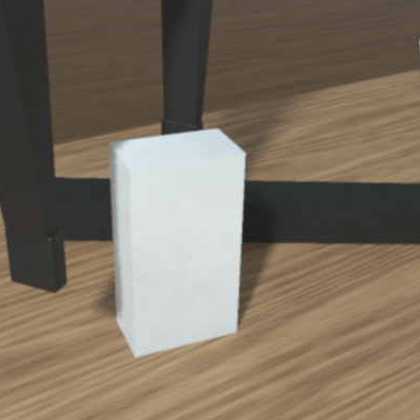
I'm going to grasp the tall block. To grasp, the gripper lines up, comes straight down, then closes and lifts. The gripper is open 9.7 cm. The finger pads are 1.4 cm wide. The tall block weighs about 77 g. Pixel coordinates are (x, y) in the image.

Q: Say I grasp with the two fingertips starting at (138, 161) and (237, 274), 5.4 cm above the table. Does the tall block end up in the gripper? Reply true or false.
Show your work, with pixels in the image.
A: Way in: clear.
The fingers overlap it by 2.6 cm from their tips.
Width at the pads: 2.5 cm
Once gripped, the pads press on it head-on.
Weight: about 77 g
Center of mass: (176, 243), 0.2 cm horizontally from the middle of where it's gripped
The pads can hold that.
Answer: true
